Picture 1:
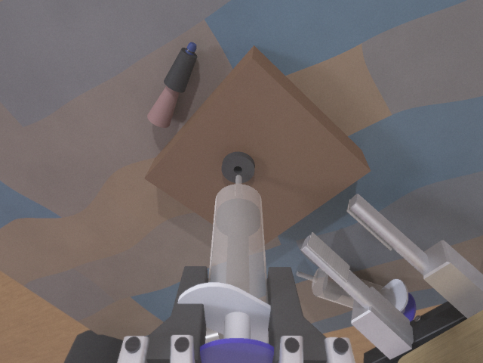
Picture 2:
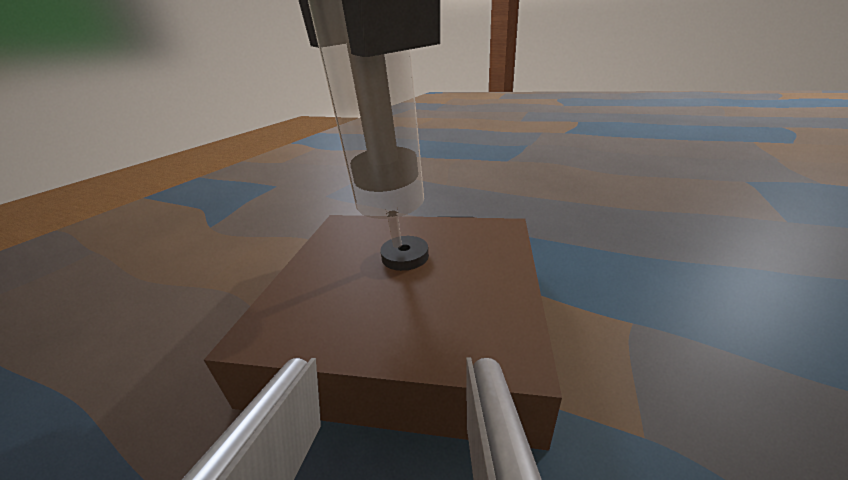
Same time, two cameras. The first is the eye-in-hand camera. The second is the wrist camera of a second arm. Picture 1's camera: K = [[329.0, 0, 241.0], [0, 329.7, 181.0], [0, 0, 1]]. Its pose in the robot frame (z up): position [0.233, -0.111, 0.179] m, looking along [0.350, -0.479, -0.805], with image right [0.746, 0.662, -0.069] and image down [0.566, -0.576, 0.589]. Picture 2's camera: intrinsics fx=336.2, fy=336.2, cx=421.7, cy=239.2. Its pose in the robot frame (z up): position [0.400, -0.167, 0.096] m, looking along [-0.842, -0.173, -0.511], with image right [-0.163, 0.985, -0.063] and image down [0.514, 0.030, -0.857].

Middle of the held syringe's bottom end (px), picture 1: [238, 177]
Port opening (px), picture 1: [237, 169]
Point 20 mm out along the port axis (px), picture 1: [234, 192]
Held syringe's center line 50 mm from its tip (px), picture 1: [238, 249]
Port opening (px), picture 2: [404, 247]
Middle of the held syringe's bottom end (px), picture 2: [397, 245]
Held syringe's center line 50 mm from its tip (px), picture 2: [375, 109]
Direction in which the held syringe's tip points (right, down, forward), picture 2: [0.08, 0.80, 0.59]
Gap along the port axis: 2.6 mm
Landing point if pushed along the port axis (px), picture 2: [398, 251]
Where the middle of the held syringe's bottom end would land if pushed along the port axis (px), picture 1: [239, 174]
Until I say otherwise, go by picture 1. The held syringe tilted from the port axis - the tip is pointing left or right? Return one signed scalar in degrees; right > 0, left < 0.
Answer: -4
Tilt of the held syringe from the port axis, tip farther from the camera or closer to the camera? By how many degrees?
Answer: Closer, 3°
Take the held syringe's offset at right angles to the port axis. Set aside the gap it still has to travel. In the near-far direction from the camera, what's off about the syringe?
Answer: It's too far from the camera.
